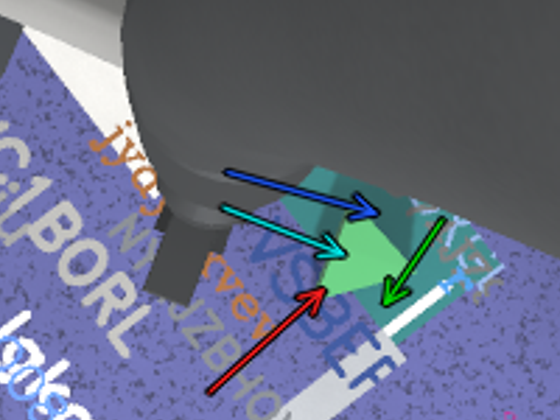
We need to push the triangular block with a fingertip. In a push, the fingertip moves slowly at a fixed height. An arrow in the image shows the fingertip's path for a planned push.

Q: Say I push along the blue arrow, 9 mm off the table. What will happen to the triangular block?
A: It slides, and turns clockwise by about 40° (seen from above).
